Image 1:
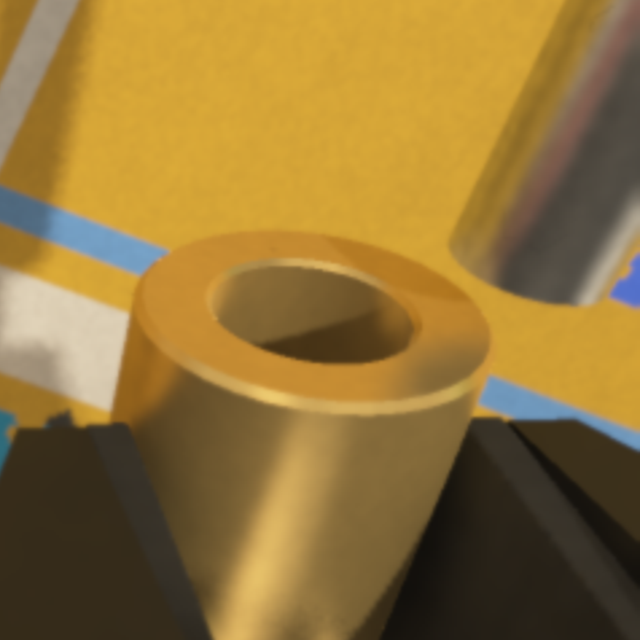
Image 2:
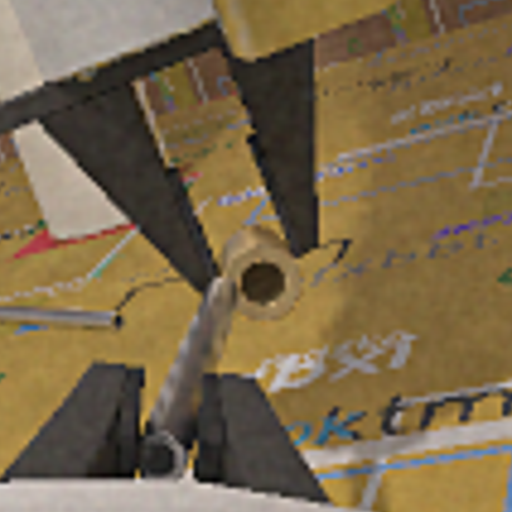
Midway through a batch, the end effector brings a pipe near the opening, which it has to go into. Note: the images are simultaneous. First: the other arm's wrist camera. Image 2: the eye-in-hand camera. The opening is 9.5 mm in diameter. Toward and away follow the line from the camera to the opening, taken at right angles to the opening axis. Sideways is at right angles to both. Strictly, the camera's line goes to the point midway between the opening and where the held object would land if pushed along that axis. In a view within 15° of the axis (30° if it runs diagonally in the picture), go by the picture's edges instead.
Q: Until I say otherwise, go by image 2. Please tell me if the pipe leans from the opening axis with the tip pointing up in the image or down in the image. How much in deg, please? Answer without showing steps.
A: up, 1 deg

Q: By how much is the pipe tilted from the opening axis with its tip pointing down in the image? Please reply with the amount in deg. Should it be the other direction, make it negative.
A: -1

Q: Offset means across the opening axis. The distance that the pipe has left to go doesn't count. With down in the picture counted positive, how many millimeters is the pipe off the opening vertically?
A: 2 mm

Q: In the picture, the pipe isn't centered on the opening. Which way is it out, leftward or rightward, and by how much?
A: Leftward, 9 mm
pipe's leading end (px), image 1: [528, 263]
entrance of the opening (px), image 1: [312, 308]
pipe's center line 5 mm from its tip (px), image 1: [584, 160]
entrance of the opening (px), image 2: [263, 283]
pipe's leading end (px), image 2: [222, 294]
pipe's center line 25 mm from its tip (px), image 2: [213, 319]
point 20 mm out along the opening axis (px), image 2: [268, 302]
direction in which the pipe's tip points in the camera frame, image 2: [0.13, -0.13, 0.98]
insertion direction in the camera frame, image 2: [0.03, -0.12, 0.99]
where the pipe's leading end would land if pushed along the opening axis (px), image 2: [222, 291]
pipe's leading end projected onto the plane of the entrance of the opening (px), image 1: [503, 323]
